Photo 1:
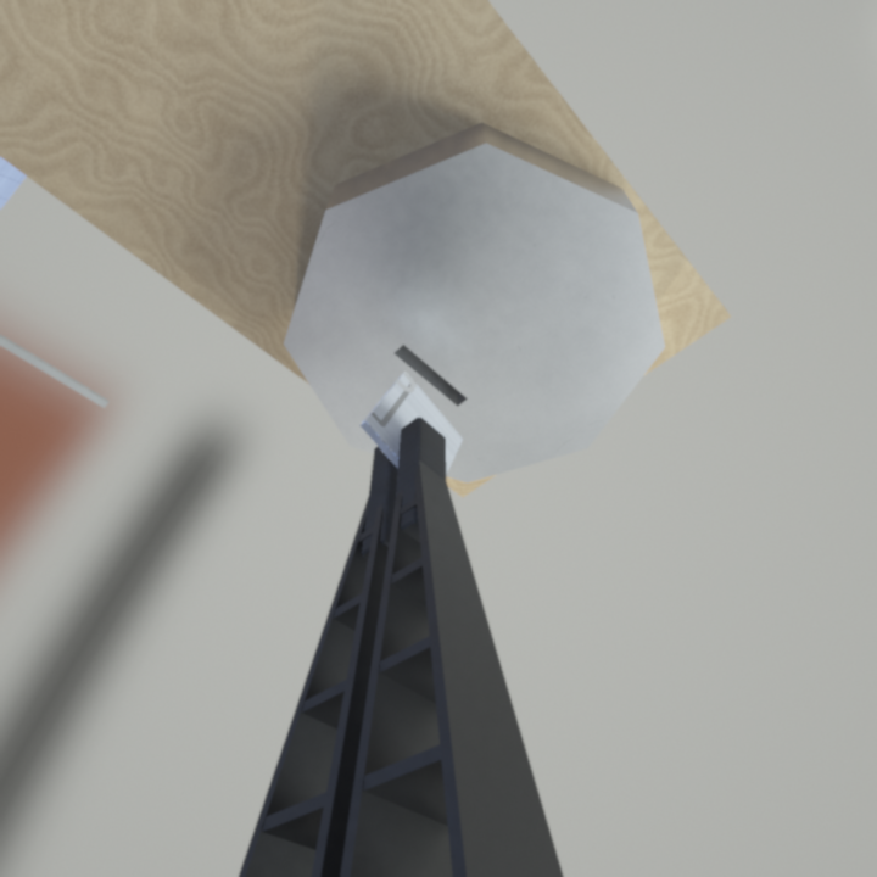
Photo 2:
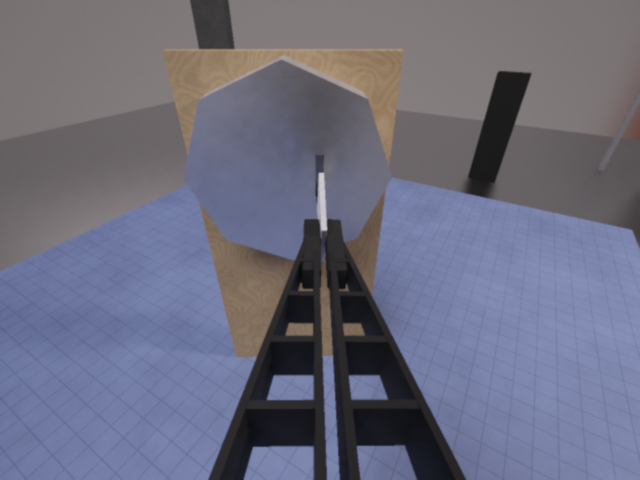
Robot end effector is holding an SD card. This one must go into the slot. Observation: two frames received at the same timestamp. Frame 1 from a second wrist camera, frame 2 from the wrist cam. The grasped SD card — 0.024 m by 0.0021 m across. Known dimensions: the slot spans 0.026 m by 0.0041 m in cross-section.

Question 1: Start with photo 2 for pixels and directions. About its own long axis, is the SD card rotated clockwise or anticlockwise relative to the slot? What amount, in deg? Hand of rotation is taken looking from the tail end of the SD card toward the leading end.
2 degrees clockwise
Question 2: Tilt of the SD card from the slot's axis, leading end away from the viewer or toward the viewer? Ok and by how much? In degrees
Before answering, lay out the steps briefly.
Leading end at (320, 191)
30 mm back along its center line: (322, 244)
If it were straight, that would be at (321, 226)
The difference has a component of 20.4 px away from the viewer
At about 2.06 px/mm, that's 20.4 / 2.06 = 9.9 mm
Its tail end leans asin(9.9 / 30) = 19° that way, so its leading end points toward the viewer
=> 19 degrees toward
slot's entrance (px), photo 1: (431, 376)
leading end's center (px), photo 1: (432, 407)
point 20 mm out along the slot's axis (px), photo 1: (431, 420)
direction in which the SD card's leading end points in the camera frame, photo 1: [0.24, -0.43, 0.87]
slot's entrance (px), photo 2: (319, 179)
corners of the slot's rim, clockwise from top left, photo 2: (315, 155), (323, 154), (323, 202), (315, 202)
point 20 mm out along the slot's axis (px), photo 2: (320, 198)
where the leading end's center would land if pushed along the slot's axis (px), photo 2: (319, 179)
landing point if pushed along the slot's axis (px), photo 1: (432, 377)
